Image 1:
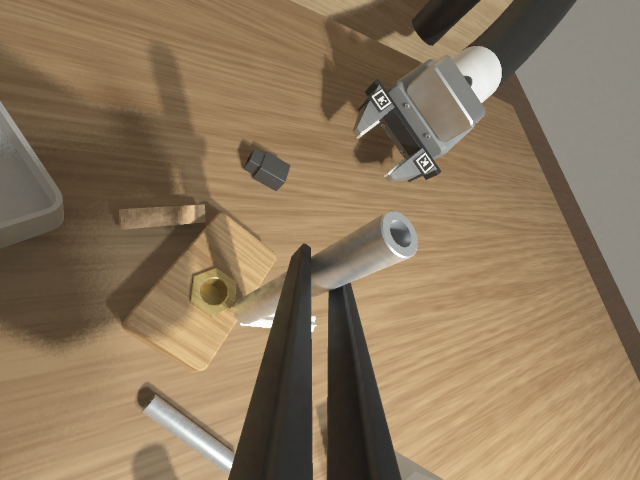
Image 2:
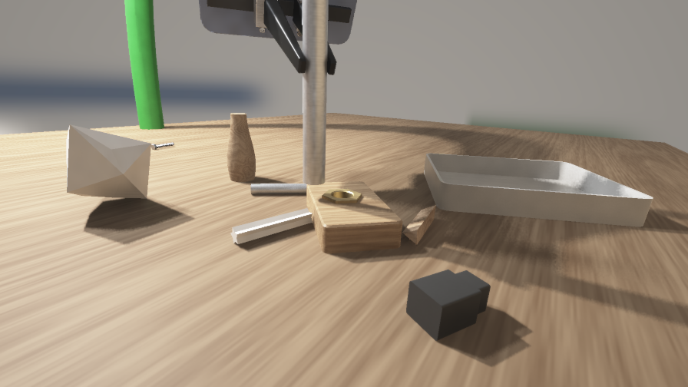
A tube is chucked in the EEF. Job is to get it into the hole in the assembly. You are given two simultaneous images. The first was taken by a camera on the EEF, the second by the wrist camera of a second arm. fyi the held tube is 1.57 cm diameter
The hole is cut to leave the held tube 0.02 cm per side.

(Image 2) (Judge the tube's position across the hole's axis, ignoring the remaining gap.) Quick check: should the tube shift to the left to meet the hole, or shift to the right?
It should shift to the right.

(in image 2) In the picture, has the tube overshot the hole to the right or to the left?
It has overshot to the left.

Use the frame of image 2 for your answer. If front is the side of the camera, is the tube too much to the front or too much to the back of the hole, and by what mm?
Too much to the front, 2 mm.

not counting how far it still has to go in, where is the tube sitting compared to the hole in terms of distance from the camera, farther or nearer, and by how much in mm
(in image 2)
nearer, 2 mm
